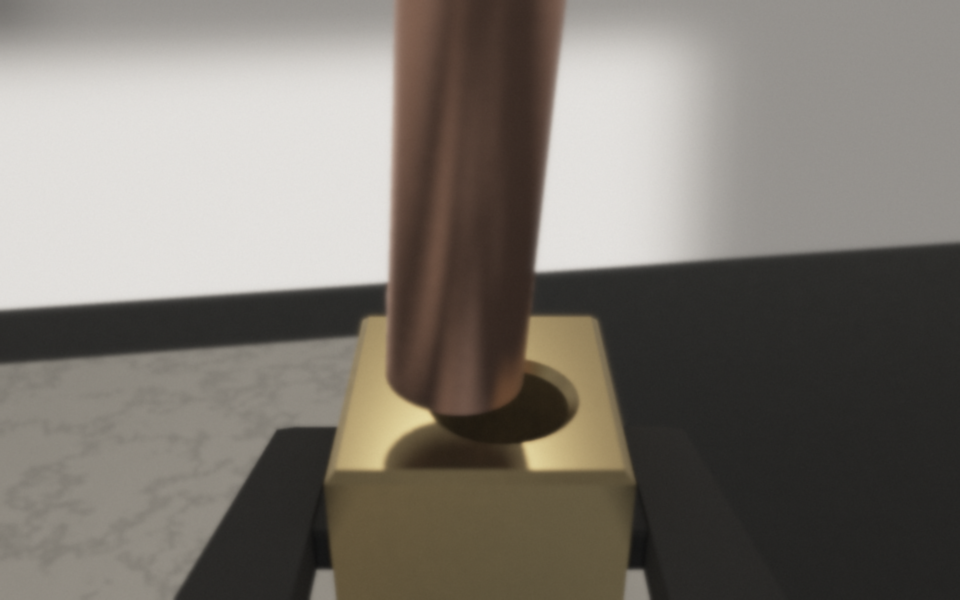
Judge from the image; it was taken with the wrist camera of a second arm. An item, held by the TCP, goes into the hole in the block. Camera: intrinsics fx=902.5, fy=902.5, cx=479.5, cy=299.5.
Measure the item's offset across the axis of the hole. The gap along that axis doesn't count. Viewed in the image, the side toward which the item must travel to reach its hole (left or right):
Right
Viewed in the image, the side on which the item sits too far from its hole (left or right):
Left
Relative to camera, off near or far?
Near
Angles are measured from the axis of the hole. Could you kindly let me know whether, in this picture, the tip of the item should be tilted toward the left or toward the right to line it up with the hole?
The tip should be tilted toward the right.
